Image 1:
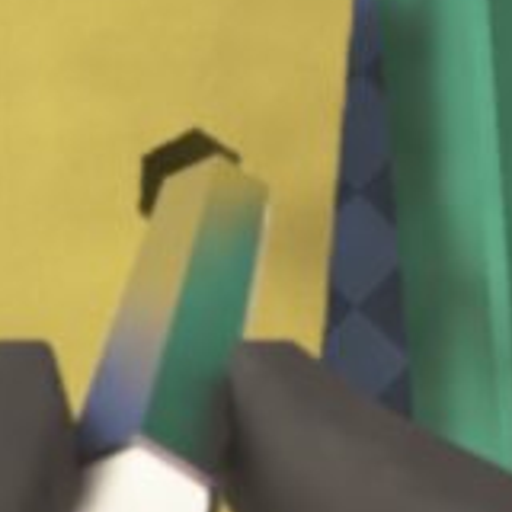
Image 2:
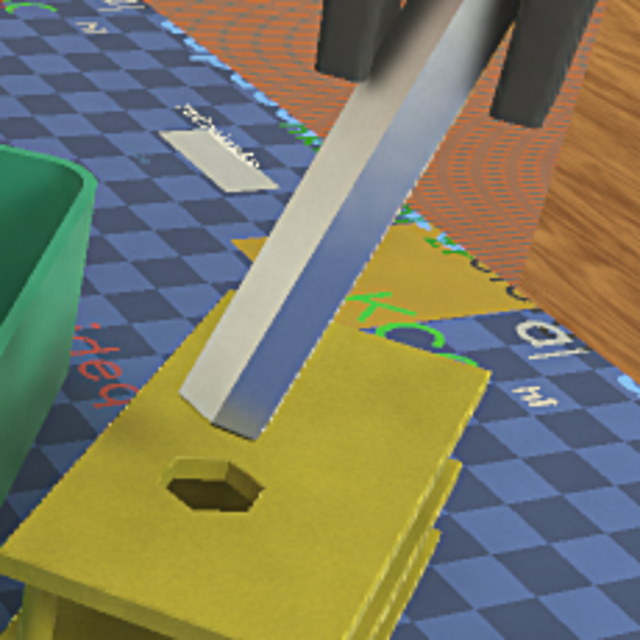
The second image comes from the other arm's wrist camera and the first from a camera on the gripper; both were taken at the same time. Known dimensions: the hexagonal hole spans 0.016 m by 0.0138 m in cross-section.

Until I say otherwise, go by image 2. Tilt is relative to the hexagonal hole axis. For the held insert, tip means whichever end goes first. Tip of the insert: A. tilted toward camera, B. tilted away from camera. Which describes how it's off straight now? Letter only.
A
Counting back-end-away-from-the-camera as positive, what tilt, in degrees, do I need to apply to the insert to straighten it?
-10 degrees
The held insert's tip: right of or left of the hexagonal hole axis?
Left
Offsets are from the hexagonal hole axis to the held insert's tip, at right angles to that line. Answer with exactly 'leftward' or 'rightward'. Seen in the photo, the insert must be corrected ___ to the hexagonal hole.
rightward
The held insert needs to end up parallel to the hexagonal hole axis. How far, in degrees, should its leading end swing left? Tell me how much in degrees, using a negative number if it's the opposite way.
-18
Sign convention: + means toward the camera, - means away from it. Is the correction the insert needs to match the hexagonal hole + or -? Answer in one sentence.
The correction is +.
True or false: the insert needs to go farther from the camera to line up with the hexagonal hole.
False
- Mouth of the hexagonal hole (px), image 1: (192, 187)
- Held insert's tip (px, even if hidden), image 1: (216, 207)
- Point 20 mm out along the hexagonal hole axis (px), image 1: (221, 210)
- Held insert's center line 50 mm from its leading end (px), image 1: (165, 399)
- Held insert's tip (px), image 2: (220, 414)
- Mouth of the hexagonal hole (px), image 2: (211, 483)
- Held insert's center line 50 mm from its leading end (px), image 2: (408, 100)
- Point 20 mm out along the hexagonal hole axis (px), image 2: (237, 364)
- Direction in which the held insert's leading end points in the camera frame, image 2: [-0.45, 0.77, 0.46]
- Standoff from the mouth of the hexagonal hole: 11 mm
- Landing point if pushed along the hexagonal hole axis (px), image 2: (206, 478)
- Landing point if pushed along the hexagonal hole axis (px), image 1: (200, 195)
